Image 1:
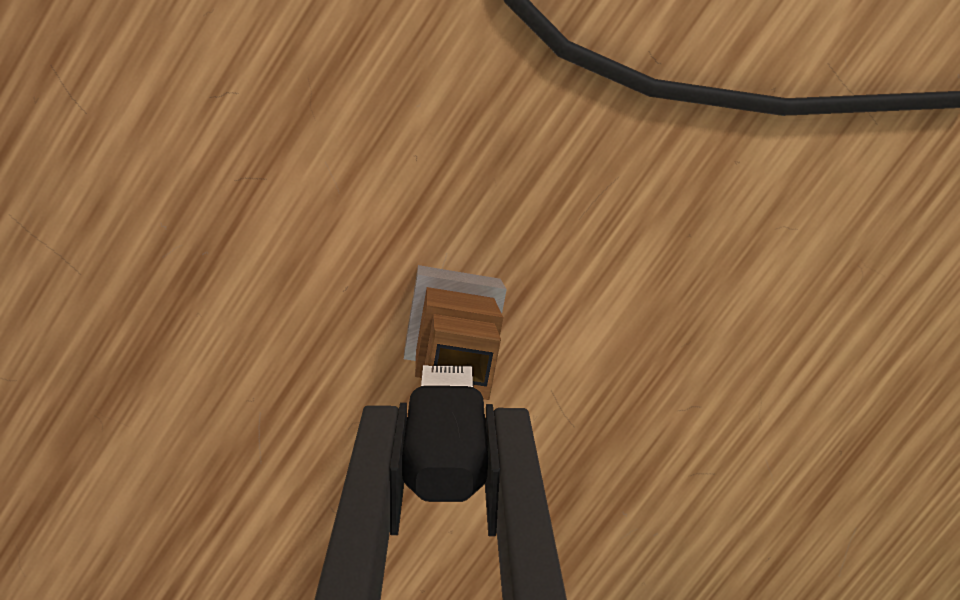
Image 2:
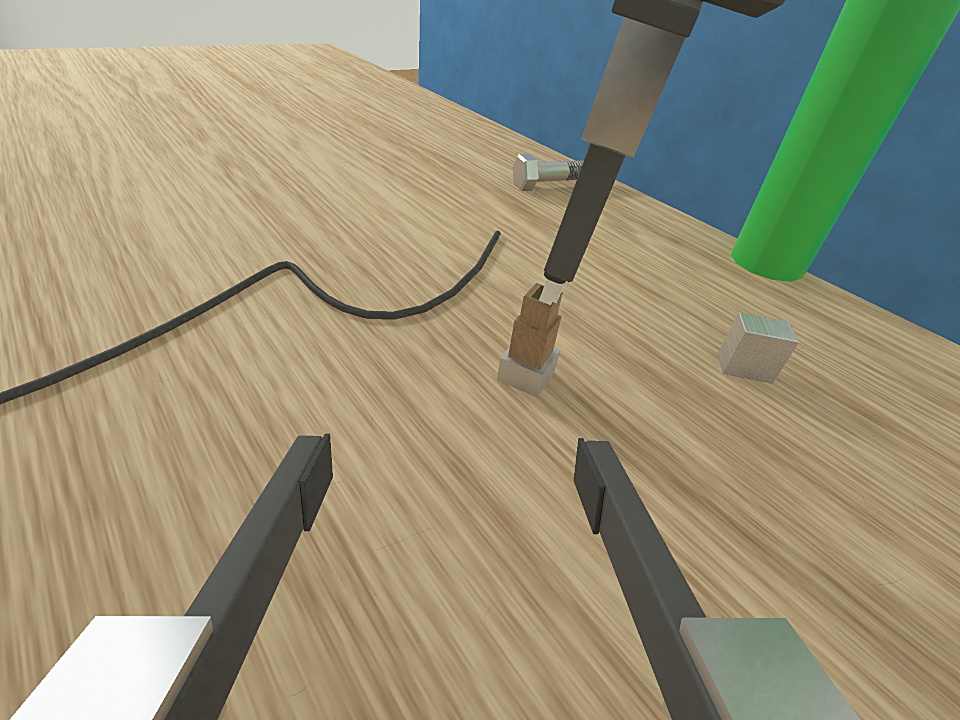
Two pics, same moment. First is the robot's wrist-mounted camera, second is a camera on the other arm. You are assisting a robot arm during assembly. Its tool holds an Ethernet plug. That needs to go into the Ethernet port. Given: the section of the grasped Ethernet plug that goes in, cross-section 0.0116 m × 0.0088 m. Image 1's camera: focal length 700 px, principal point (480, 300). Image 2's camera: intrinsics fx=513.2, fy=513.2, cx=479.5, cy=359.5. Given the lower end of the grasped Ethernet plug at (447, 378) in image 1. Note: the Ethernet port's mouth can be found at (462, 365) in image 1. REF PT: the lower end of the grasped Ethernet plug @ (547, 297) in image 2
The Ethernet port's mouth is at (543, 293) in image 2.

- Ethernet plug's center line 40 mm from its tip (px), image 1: (444, 472)
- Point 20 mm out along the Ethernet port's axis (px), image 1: (467, 393)
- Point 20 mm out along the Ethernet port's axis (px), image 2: (550, 260)
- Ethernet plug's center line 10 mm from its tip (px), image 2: (553, 281)
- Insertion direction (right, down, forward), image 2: [-0.10, 0.76, 0.65]
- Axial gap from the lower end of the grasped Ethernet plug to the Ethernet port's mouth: 1 mm
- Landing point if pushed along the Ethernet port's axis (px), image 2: (547, 298)
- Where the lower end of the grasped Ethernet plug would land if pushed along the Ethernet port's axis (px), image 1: (447, 376)
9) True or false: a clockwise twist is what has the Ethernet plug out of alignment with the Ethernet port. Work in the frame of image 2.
False
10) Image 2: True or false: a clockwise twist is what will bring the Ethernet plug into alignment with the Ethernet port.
True
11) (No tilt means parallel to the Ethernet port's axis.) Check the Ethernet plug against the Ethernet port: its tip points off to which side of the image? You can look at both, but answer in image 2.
Left
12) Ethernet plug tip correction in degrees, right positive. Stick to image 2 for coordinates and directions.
7.4
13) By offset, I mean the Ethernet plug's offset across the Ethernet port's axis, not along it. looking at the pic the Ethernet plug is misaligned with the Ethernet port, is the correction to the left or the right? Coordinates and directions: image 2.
to the left
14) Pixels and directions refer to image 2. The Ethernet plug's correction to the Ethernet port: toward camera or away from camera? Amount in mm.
Away from camera, 4 mm.
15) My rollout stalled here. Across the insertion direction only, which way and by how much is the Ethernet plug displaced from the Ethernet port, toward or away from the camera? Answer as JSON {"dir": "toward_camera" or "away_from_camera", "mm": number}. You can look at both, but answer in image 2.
{"dir": "toward_camera", "mm": 4}
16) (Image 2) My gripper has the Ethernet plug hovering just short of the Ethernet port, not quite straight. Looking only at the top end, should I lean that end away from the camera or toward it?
Away from the camera.
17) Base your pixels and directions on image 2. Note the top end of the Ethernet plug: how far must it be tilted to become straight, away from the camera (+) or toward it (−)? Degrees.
3.4°
